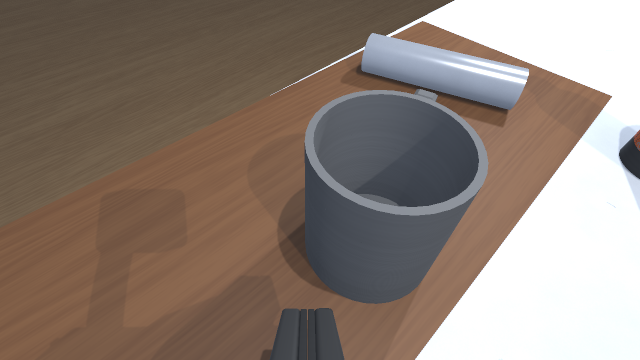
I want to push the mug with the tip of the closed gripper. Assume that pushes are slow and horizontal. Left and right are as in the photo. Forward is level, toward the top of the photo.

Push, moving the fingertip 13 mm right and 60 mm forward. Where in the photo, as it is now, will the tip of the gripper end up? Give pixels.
(338, 193)

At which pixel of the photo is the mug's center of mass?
(380, 199)

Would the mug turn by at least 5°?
Yes
